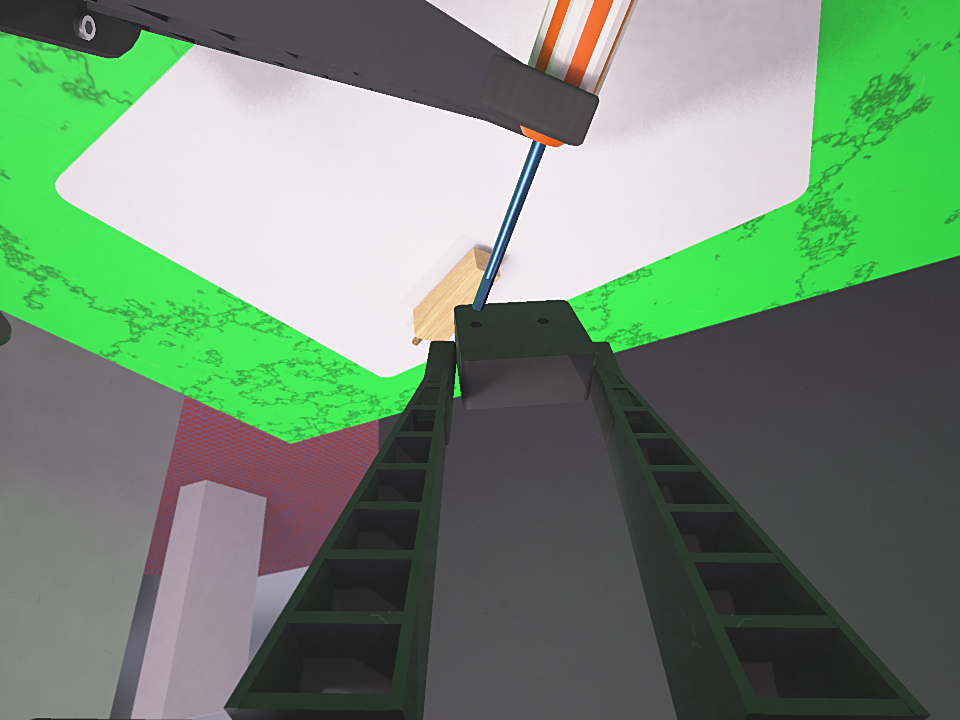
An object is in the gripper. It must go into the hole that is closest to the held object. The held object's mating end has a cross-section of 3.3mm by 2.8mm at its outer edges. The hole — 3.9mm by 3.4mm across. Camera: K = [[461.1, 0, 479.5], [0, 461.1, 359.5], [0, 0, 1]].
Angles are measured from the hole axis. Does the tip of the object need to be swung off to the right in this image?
Yes.
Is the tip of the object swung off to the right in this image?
No.
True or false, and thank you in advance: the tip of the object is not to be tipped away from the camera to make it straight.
True
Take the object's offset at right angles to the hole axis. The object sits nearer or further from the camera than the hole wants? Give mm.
Nearer, 3.3 mm.
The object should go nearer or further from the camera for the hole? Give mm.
Further, 3.3 mm.
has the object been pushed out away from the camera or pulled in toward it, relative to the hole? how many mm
pulled in toward the camera, 3.3 mm
